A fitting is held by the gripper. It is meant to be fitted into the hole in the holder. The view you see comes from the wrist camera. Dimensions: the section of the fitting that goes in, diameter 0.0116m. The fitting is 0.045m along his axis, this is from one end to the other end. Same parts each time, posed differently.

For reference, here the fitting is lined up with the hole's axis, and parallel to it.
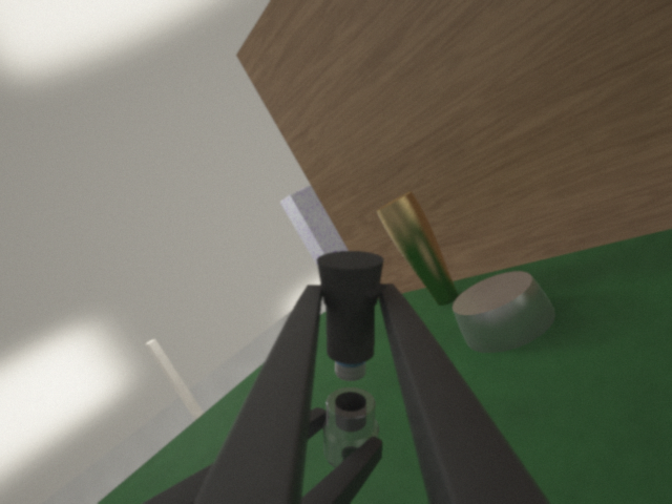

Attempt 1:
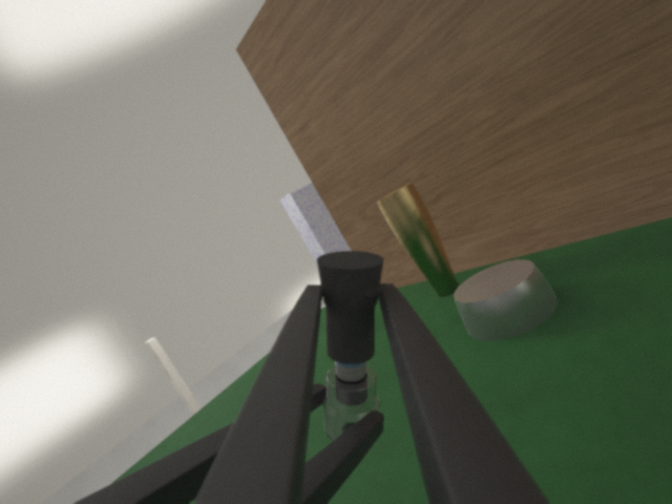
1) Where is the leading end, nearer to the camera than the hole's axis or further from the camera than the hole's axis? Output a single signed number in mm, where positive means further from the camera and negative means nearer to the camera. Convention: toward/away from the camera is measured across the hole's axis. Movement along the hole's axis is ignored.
0
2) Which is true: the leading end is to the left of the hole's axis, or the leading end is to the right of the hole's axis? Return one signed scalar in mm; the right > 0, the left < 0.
0
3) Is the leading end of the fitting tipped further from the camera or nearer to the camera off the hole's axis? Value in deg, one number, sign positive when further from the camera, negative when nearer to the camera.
0
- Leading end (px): (350, 372)
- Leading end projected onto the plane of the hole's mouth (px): (350, 375)
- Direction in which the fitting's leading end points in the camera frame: [0.02, 0.97, 0.25]

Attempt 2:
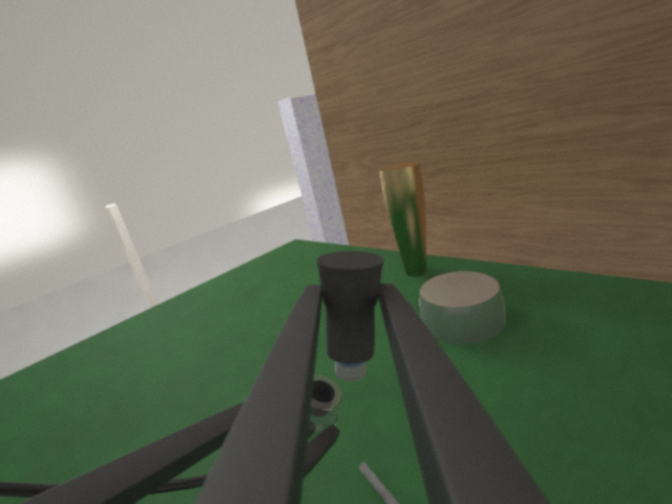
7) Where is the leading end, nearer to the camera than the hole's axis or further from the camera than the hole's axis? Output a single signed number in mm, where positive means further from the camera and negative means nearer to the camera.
-11
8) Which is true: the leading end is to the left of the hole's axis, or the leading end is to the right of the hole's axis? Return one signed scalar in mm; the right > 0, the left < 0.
8
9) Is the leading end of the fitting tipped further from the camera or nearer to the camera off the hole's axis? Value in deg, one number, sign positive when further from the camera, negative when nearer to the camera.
-8
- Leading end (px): (350, 372)
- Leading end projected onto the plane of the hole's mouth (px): (331, 418)
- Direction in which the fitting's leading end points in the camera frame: [0.01, 0.97, 0.25]

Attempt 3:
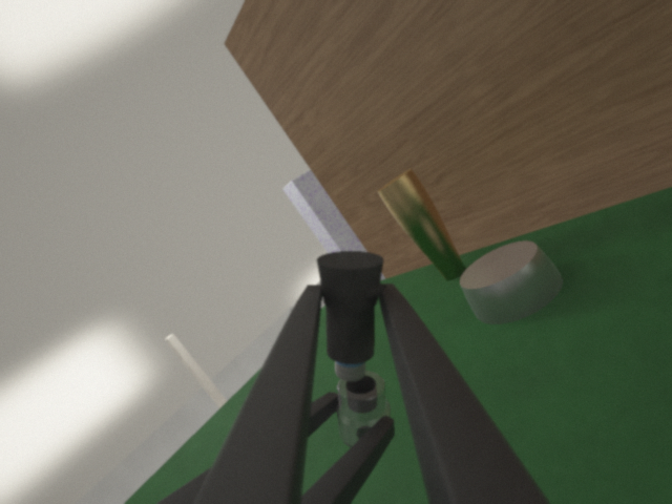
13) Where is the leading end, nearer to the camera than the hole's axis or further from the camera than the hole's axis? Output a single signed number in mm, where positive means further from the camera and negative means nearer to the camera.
-6
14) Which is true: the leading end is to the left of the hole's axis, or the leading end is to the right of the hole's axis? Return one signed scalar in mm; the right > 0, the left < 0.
-4
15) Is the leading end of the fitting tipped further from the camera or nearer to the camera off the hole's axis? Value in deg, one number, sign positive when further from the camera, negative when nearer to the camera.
-3
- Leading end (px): (350, 372)
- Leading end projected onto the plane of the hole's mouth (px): (352, 394)
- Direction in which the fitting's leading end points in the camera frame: [0.01, 0.97, 0.25]

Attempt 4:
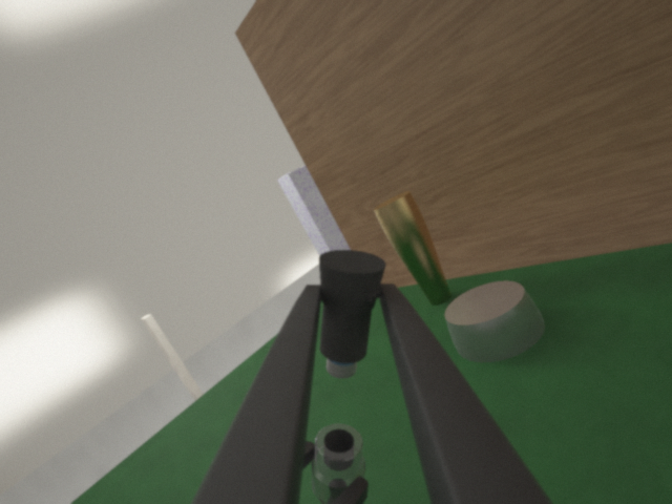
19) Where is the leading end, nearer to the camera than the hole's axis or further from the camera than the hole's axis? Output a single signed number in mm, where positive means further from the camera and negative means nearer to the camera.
4
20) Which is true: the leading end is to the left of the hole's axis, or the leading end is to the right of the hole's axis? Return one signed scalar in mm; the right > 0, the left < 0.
0
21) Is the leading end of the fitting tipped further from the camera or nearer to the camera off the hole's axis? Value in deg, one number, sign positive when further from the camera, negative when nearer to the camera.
0
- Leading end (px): (341, 369)
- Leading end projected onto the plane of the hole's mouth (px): (339, 432)
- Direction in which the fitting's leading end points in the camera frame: [-0.08, 0.94, 0.32]

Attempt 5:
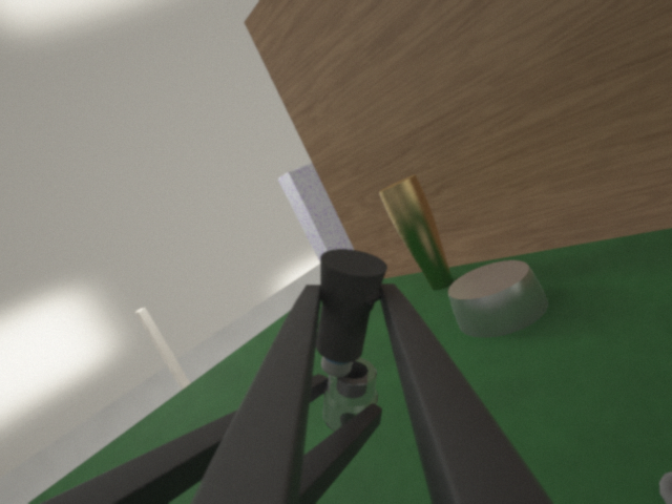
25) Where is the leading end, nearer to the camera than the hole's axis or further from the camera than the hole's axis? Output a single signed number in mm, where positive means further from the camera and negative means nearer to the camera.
-4
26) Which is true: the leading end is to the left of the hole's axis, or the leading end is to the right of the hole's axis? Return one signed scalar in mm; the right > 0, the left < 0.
-7
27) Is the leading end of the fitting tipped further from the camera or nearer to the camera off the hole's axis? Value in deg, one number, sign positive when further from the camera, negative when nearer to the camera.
3
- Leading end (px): (336, 367)
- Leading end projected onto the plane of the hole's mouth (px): (335, 373)
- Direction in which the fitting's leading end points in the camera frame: [-0.14, 0.93, 0.35]

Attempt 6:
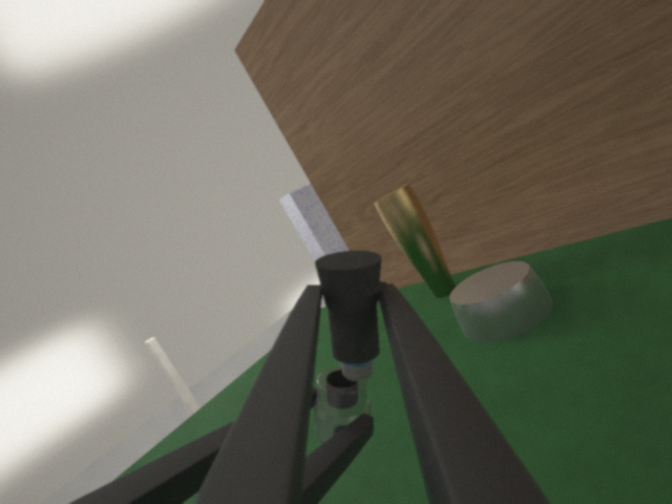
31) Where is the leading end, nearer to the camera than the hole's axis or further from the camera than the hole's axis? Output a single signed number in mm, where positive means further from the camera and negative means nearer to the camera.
0
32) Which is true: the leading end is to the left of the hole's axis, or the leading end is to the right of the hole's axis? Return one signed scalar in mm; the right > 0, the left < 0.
6
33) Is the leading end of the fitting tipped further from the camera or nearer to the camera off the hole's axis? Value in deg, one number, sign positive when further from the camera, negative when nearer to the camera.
0
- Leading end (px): (358, 372)
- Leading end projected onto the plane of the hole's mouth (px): (358, 378)
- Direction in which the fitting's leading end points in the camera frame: [0.09, 0.96, 0.26]

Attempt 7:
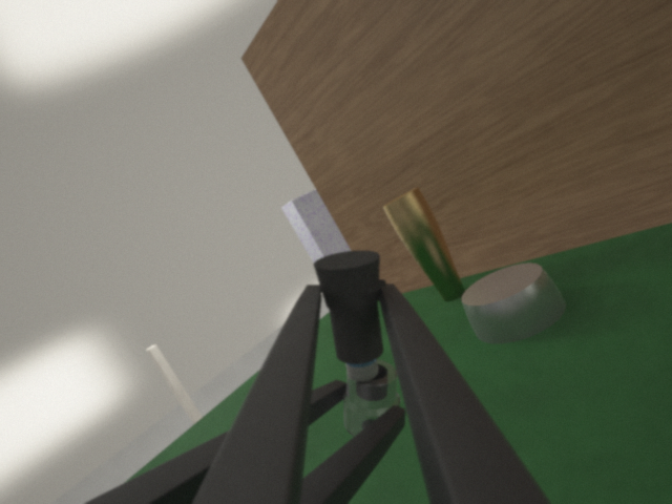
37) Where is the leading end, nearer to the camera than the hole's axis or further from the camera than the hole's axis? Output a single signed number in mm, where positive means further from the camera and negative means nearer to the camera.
-3
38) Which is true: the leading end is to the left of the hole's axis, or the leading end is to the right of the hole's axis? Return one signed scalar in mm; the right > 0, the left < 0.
-3
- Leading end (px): (362, 372)
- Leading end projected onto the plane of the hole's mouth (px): (362, 374)
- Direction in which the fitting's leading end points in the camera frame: [0.15, 0.96, 0.23]
